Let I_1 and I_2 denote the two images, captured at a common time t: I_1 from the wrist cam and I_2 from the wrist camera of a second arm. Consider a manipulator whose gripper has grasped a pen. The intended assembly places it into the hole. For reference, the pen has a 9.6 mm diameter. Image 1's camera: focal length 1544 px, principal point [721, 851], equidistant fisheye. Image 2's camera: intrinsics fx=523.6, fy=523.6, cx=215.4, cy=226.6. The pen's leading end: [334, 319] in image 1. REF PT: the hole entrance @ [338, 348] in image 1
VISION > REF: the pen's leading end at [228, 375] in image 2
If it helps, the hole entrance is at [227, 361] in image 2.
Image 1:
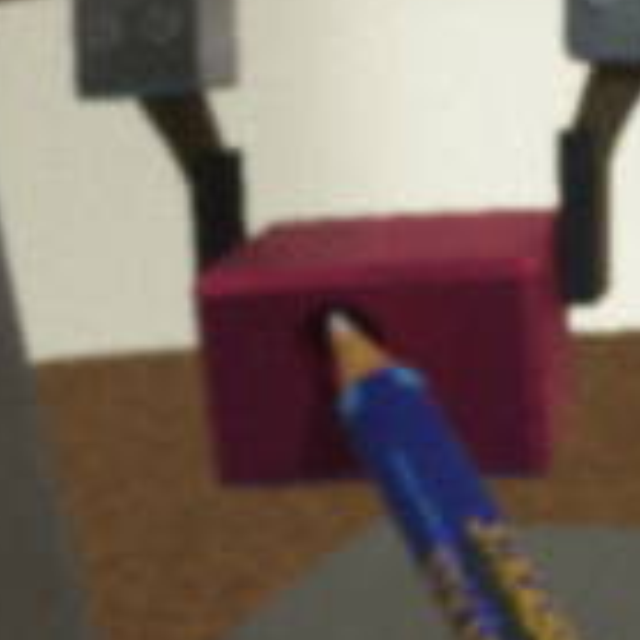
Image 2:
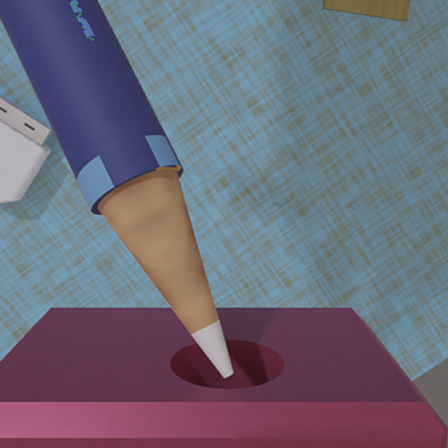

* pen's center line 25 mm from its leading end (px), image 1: [399, 434]
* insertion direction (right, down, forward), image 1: [0.00, -0.56, 0.83]
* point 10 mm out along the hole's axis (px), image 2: [227, 261]
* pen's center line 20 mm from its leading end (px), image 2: [134, 182]
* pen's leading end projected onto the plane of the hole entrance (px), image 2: [228, 379]
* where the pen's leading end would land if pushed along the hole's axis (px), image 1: [335, 318]
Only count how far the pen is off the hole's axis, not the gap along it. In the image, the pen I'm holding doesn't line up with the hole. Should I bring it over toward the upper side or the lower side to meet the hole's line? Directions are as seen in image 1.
lower
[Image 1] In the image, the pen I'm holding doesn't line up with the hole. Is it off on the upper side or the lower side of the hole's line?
upper
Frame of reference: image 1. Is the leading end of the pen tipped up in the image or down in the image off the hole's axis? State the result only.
up
